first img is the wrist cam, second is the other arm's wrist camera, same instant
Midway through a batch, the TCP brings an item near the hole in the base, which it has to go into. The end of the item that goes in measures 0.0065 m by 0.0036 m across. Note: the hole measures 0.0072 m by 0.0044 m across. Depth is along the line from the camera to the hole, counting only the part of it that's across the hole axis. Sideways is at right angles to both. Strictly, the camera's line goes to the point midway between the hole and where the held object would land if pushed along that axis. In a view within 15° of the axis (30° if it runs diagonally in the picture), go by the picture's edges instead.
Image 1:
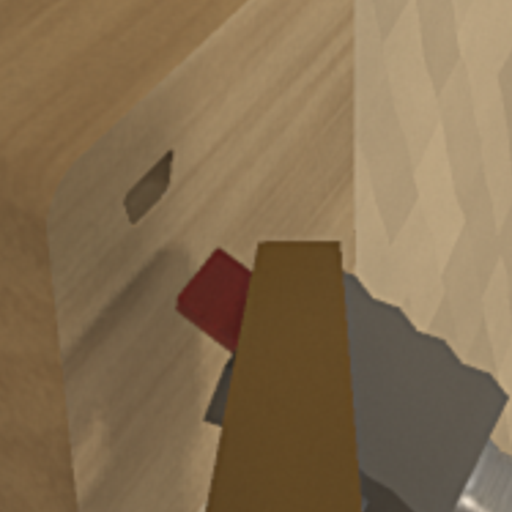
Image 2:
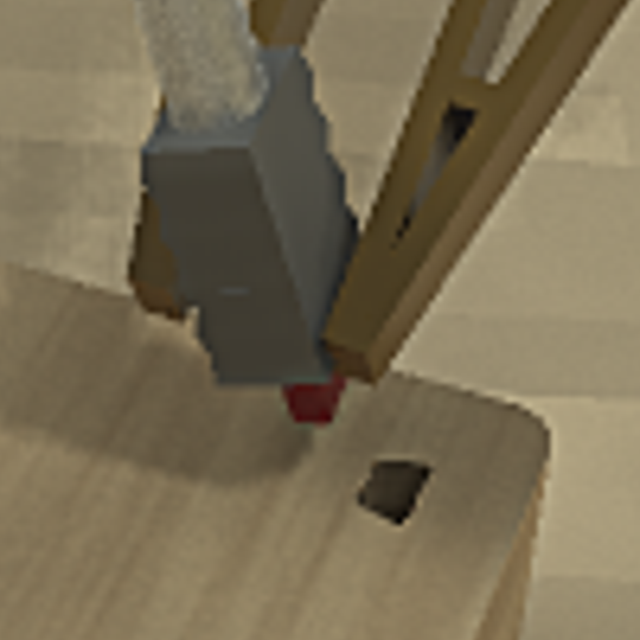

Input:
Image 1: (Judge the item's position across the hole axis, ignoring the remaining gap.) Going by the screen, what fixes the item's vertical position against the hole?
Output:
Bring it higher
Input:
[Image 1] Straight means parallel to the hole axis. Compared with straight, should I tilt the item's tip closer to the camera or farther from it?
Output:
Farther from the camera.
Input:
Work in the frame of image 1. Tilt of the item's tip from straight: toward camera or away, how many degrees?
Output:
Toward, 16°
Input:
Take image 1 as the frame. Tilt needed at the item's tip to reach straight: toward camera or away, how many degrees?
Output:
Away, 16°
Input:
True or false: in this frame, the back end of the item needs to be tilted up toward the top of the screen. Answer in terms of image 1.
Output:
True
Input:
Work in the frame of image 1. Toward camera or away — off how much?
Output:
4.6 mm away from the camera.
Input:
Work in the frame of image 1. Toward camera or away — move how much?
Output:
4.6 mm toward the camera.
